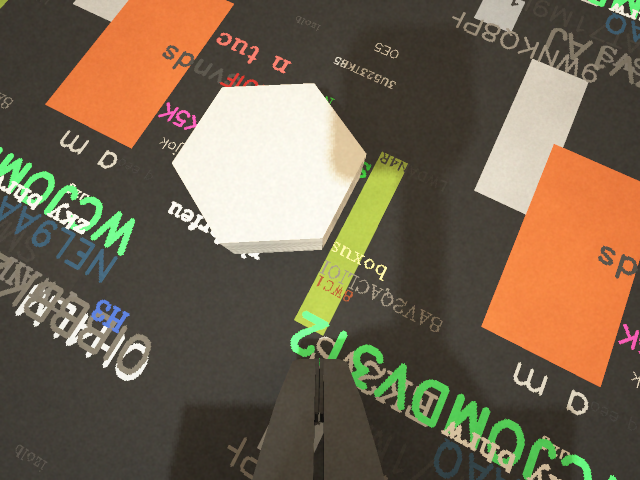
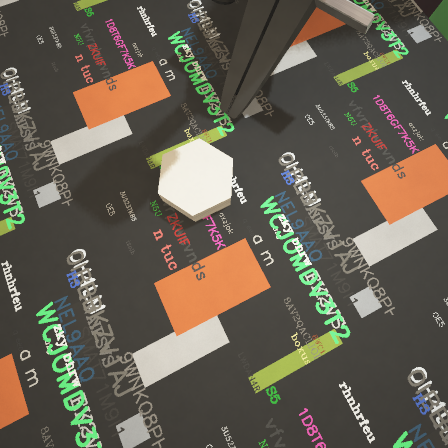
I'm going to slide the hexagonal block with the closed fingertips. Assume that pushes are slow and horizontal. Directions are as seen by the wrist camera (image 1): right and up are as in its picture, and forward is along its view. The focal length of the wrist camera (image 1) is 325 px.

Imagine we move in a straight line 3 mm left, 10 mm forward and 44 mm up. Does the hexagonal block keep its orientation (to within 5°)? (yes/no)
no

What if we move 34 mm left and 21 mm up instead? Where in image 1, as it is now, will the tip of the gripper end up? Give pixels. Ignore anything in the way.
(202, 291)

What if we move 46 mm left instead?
(160, 363)
